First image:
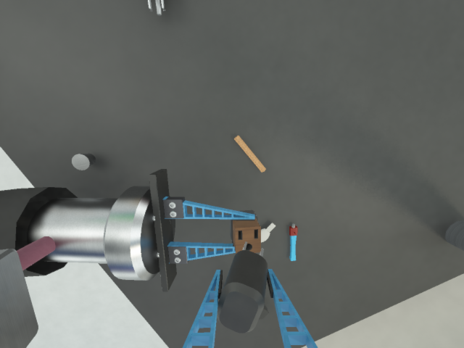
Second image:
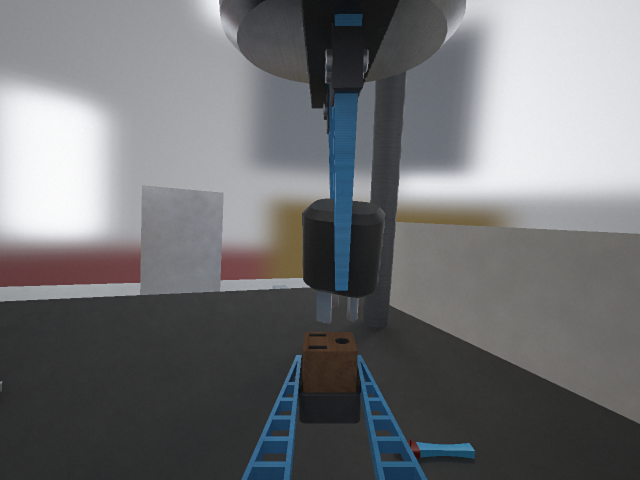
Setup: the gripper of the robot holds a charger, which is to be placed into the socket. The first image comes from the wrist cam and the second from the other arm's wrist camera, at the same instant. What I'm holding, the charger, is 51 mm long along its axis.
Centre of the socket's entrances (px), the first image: [248, 240]
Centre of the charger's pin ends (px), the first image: [251, 253]
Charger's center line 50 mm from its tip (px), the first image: [238, 311]
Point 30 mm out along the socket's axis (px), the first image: [256, 264]
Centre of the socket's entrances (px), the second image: [329, 340]
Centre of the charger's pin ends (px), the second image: [338, 315]
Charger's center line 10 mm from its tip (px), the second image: [339, 296]
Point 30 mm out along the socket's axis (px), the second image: [329, 274]
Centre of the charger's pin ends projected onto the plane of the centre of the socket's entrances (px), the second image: [338, 340]
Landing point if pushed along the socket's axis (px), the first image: [248, 245]

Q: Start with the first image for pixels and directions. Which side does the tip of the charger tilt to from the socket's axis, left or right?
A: Right

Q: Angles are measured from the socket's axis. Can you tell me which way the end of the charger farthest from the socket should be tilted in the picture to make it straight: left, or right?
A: Right

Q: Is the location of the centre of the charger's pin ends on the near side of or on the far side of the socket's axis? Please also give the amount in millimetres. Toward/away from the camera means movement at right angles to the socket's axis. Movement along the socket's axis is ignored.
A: Far side, 4.2 mm

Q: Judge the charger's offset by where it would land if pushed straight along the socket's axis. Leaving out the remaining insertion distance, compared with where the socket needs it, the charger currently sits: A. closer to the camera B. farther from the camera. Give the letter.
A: B

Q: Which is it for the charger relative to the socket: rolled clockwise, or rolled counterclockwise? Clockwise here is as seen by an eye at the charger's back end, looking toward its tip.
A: Clockwise

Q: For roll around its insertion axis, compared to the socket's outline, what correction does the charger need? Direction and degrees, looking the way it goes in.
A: Counterclockwise 17.9°

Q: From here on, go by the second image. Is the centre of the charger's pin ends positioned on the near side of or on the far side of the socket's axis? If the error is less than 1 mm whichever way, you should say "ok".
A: ok

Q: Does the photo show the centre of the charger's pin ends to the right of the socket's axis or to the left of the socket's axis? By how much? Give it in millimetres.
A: Right, 4.3 mm
